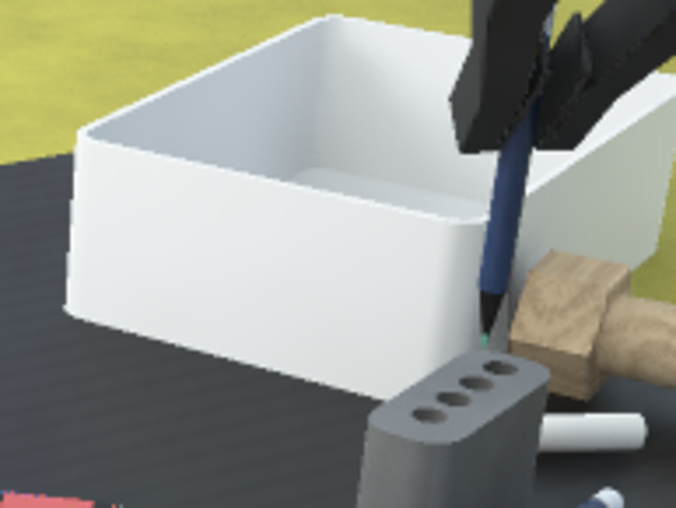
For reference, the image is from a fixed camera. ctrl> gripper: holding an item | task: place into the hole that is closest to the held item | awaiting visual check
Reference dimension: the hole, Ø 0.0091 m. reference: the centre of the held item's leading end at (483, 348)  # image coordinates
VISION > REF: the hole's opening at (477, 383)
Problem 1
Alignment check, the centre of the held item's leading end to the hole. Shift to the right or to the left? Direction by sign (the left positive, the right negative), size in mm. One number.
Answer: 0.0
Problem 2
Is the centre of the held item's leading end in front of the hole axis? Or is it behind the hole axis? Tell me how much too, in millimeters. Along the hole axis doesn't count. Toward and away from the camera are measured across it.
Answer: Hard to tell from this view: probably between 2.0 mm in front and 8.0 mm behind. A closer look or another angle would help.
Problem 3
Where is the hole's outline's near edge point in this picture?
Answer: (476, 390)
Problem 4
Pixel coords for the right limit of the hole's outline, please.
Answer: (495, 385)
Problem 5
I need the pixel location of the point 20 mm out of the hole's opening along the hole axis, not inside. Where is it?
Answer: (489, 310)
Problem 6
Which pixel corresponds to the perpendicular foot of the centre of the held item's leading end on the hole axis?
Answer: (483, 348)
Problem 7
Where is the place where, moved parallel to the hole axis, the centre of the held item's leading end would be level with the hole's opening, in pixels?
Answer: (477, 383)
